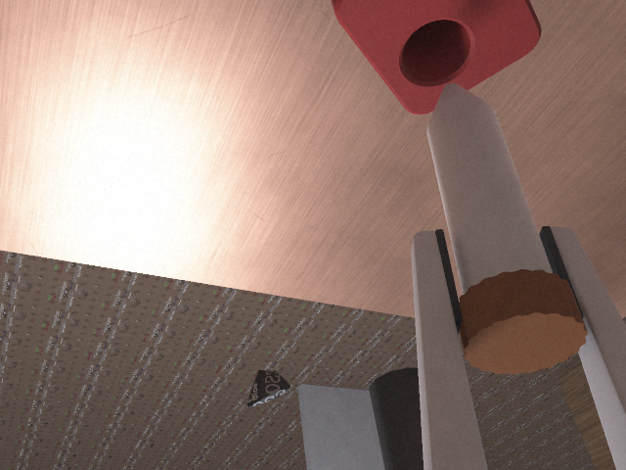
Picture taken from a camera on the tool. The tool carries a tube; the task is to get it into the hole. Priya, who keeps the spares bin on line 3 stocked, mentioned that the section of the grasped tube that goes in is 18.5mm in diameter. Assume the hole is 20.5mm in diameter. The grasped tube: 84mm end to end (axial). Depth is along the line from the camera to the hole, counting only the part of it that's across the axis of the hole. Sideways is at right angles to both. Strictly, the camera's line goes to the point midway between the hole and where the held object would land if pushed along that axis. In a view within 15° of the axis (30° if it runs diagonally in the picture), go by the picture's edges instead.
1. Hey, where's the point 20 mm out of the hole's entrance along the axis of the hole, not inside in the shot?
x=456, y=95
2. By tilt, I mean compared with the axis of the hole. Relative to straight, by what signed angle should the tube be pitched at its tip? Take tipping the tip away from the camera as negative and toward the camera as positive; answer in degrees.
+3°
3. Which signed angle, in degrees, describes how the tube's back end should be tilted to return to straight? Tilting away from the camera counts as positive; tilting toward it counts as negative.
+3°
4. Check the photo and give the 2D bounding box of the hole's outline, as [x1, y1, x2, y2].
[402, 21, 471, 83]
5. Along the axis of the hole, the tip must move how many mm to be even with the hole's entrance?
11.6 mm
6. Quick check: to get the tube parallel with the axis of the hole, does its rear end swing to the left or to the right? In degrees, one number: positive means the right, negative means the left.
5
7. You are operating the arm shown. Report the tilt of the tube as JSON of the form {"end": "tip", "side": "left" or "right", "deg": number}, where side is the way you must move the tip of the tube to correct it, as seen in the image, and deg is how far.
{"end": "tip", "side": "left", "deg": 5}
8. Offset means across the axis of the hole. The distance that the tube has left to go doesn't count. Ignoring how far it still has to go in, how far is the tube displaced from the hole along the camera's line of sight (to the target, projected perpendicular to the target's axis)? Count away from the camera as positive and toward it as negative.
+4.7 mm
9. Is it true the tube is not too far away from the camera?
No
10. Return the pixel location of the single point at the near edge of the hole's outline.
x=424, y=27
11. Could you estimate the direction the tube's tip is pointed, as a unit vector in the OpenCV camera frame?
[-0.02, -0.75, 0.66]
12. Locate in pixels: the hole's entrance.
x=437, y=54
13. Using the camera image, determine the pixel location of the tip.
x=451, y=89
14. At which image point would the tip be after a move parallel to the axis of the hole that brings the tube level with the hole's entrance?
x=440, y=66
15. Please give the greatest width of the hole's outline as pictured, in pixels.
74
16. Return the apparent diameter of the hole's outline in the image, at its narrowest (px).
56
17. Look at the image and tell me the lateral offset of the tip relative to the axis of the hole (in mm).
4.7
